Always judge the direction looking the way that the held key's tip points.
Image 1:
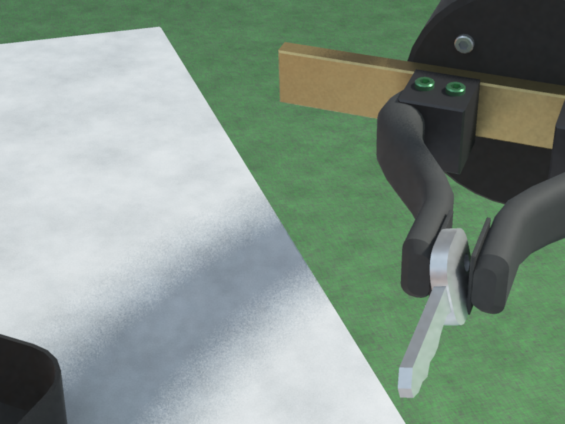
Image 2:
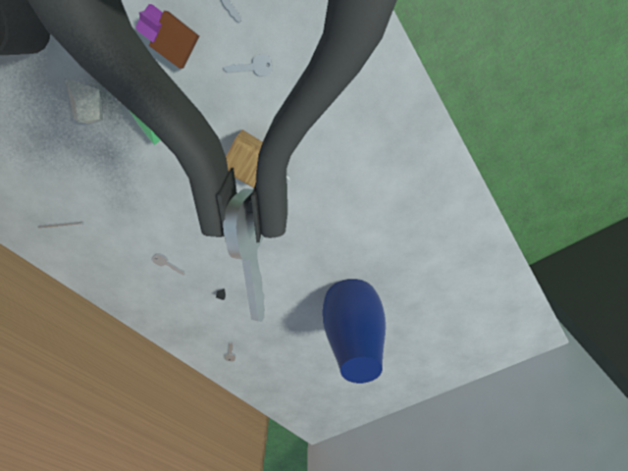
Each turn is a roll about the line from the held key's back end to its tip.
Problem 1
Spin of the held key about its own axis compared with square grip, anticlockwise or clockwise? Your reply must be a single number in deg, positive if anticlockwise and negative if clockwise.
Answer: -15
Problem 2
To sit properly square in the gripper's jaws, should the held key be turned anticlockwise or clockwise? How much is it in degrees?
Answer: anticlockwise, 15 degrees
